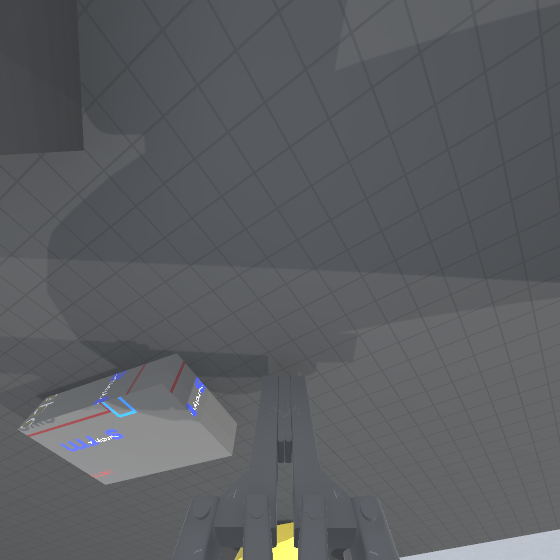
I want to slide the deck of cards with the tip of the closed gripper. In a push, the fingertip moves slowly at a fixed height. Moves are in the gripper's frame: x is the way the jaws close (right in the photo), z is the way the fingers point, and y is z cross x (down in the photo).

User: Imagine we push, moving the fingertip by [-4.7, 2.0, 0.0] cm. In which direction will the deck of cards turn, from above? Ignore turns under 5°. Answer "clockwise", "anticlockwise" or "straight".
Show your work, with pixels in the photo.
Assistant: The push goes from [284, 387] to [189, 414].
In the photo, it goes mostly left.
The center of mass is at [137, 426]. Projected to the push's height, it's at [135, 430].
The push's line passes through the center of mass.
Pushing left, through the center of mass, slides it with almost no turn.
Answer: straight
